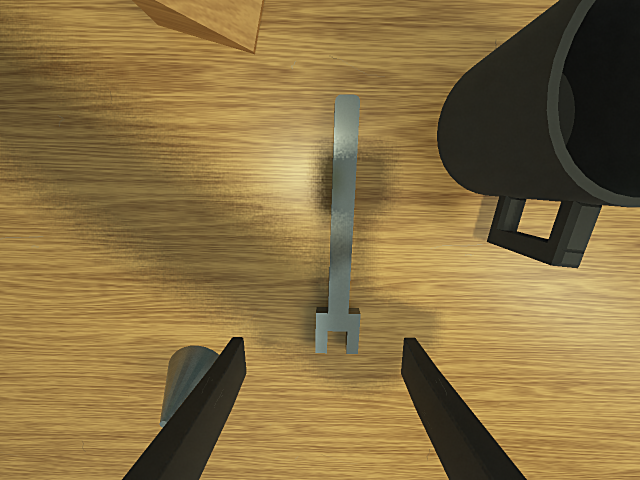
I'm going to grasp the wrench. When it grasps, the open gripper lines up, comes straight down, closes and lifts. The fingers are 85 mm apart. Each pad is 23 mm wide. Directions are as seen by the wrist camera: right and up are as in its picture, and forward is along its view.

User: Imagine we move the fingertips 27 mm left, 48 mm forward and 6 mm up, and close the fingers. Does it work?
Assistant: No.

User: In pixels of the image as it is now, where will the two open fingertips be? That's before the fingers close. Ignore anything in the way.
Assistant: [228, 316] and [343, 316]

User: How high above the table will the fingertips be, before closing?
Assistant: 4 mm

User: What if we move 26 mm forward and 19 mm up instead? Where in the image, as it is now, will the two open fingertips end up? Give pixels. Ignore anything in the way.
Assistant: [257, 307] and [388, 307]

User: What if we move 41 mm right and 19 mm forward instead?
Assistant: [320, 340] and [457, 341]

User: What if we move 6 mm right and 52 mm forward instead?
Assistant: [273, 322] and [385, 322]

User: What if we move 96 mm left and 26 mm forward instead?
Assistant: [109, 336] and [239, 337]
